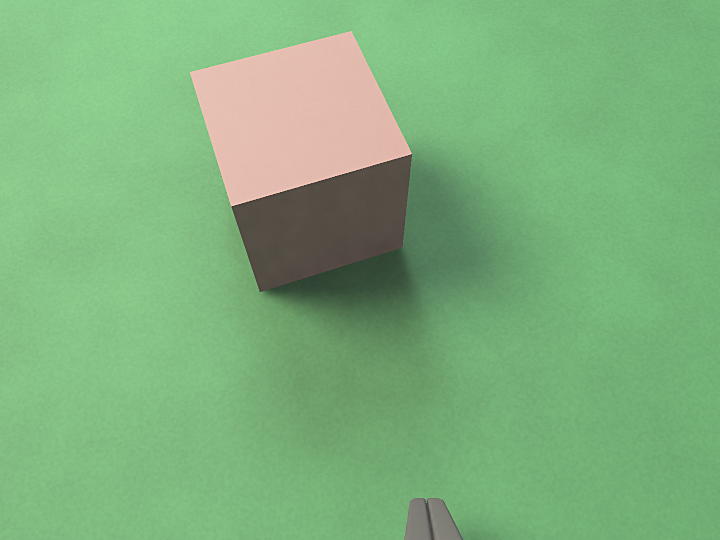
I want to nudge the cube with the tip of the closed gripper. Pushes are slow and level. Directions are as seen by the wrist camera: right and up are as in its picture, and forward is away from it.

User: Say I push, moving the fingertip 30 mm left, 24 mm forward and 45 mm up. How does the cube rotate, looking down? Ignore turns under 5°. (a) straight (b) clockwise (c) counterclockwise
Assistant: b

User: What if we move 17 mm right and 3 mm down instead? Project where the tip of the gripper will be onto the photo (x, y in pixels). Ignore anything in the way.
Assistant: (532, 528)

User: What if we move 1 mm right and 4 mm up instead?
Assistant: (432, 482)

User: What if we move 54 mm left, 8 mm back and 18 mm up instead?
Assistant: (67, 411)

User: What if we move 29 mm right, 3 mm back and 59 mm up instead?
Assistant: (613, 141)

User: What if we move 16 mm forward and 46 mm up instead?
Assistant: (416, 229)
